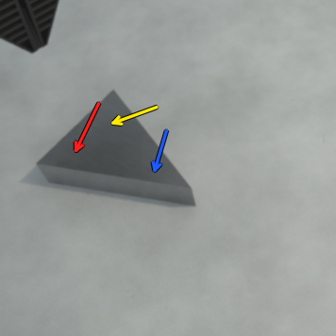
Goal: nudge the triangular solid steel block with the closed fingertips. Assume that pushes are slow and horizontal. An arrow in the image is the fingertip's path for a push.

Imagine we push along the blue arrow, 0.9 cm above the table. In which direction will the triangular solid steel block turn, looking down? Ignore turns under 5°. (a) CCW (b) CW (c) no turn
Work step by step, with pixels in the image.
The push goes from (166, 130) to (154, 170).
In the image, it goes mostly down.
The center of mass is at (116, 154).
The push's line passes right of the center of mass.
Pushing down, right of the center of mass, turns it clockwise.
Answer: b
